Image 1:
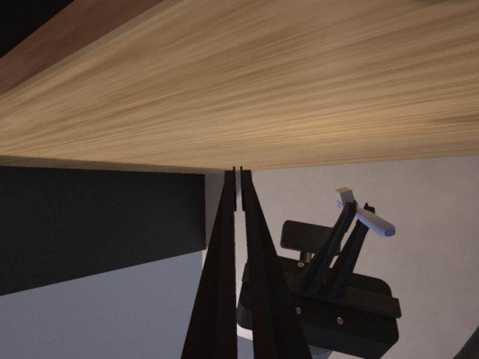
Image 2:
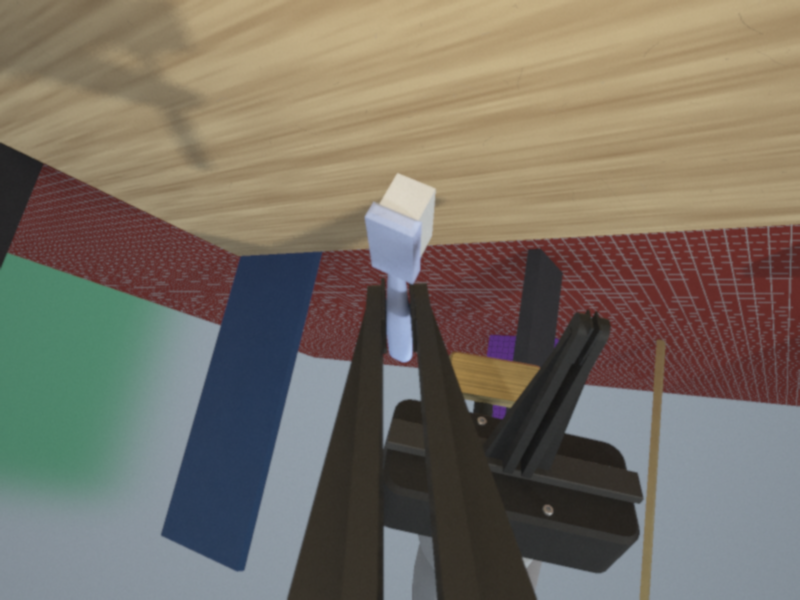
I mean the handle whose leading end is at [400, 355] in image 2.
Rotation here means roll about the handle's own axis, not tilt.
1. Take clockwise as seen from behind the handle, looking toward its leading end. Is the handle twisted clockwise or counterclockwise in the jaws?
clockwise
